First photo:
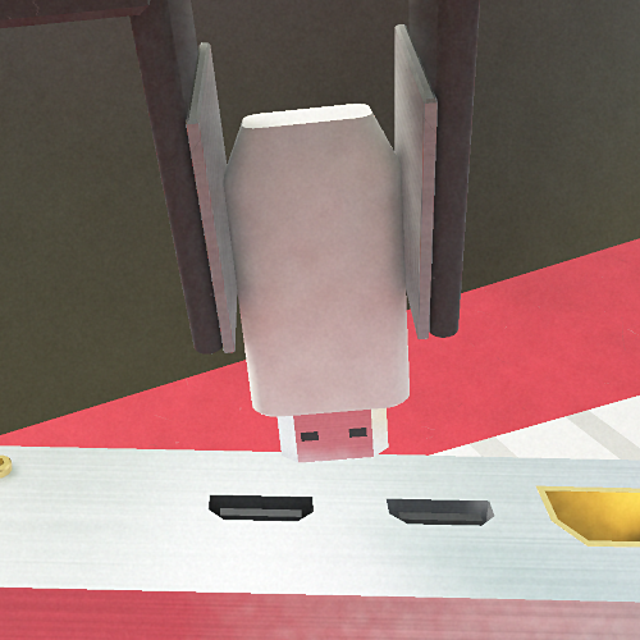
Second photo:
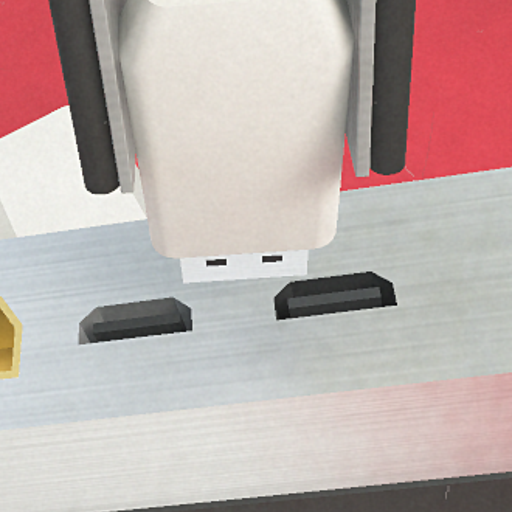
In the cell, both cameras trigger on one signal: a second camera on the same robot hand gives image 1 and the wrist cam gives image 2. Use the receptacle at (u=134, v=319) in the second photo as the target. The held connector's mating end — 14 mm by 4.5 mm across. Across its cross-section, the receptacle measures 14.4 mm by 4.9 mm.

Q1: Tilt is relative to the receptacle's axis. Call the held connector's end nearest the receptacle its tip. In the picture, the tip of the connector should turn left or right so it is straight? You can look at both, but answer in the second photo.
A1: right
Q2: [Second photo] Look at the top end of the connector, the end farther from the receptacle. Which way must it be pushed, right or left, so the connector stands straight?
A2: Left
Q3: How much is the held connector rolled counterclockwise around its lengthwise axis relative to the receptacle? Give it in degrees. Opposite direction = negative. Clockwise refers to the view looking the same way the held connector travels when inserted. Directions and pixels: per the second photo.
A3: 0
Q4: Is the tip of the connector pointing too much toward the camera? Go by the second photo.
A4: No
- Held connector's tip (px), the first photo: (334, 450)
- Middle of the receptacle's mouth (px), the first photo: (441, 512)
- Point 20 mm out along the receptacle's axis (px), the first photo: (458, 389)
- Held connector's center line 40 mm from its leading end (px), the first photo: (309, 160)
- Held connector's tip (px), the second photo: (243, 262)
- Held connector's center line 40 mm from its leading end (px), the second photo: (233, 18)
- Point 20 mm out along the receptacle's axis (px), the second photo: (93, 233)
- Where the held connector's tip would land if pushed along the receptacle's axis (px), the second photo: (254, 304)
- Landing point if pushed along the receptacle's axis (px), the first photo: (330, 509)
